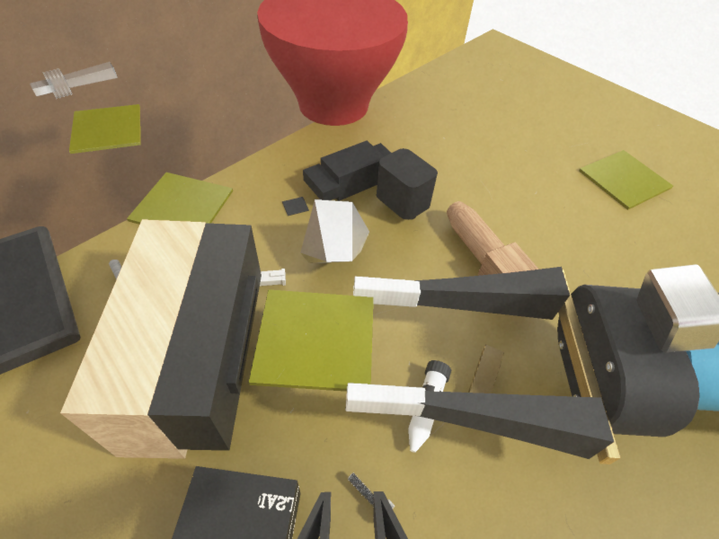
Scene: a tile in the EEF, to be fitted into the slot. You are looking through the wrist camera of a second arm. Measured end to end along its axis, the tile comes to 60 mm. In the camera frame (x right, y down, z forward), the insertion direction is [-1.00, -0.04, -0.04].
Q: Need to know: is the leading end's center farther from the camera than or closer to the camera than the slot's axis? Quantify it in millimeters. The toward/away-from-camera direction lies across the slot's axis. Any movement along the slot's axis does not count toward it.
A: Hard to tell from this view: somewhere between 15.0 mm closer and 3.0 mm closer. A closer look or another angle would help.
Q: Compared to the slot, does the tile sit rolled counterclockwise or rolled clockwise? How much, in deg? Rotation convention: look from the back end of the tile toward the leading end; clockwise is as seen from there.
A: 1° clockwise
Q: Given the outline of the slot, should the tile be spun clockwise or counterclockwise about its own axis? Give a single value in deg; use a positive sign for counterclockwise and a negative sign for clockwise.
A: 1
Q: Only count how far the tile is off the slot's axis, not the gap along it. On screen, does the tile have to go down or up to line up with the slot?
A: Up
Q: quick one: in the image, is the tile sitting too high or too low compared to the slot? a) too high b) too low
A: b
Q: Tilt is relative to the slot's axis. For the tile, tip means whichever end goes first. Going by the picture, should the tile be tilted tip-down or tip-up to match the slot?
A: tip-down
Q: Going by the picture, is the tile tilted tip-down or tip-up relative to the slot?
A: tip-up
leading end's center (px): (259, 334)
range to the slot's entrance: 26.3 cm
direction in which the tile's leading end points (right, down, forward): [-1.00, -0.07, -0.04]
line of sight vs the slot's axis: 78°
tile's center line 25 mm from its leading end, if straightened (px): (306, 335)
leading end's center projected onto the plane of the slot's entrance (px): (245, 333)
